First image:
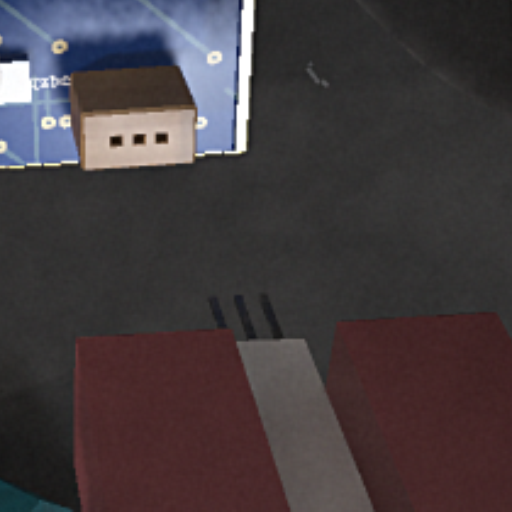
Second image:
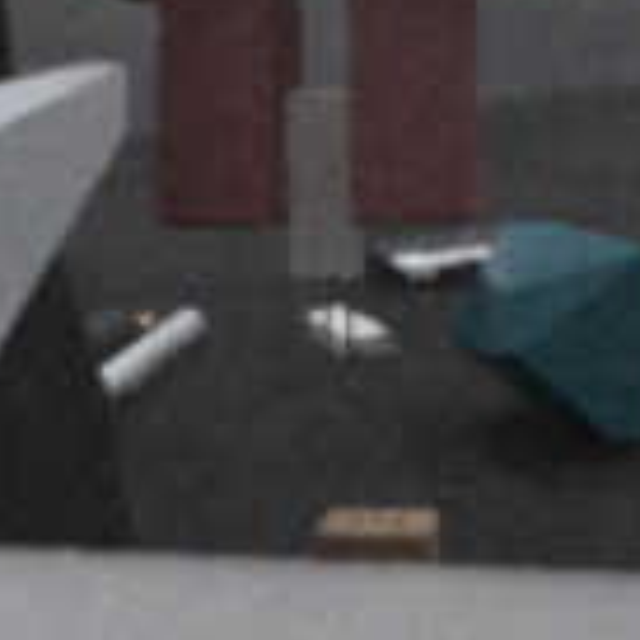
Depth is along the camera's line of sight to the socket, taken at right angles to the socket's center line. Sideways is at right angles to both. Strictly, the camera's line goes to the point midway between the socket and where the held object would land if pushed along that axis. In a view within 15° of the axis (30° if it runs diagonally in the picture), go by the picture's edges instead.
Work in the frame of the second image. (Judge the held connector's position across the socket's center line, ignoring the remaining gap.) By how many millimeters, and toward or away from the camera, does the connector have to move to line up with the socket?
8 mm toward the camera.

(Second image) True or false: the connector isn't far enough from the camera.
False

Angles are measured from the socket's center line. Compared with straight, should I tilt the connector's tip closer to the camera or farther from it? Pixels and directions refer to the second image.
Closer to the camera.

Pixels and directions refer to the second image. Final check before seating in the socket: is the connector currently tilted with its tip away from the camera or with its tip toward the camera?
It is tilted with its tip 2° away from the camera.

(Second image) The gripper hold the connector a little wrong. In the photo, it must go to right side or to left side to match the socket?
Right side
